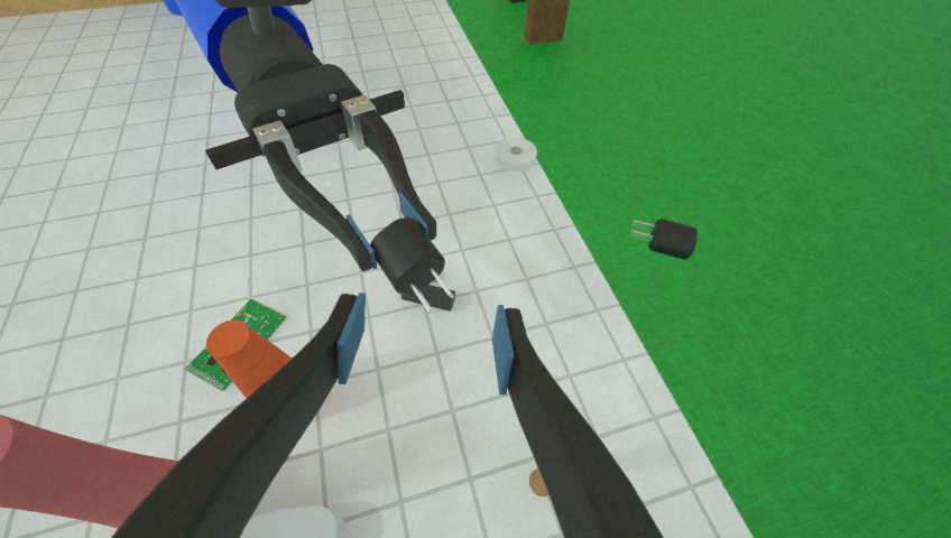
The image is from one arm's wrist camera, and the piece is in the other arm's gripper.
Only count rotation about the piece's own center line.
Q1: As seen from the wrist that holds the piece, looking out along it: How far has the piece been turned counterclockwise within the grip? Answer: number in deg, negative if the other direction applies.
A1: -24
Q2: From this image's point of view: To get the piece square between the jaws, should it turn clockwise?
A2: yes
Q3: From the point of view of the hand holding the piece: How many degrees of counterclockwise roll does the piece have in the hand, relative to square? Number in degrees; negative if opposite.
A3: -24
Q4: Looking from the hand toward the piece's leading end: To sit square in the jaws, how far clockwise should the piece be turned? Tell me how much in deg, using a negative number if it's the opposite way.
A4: -24
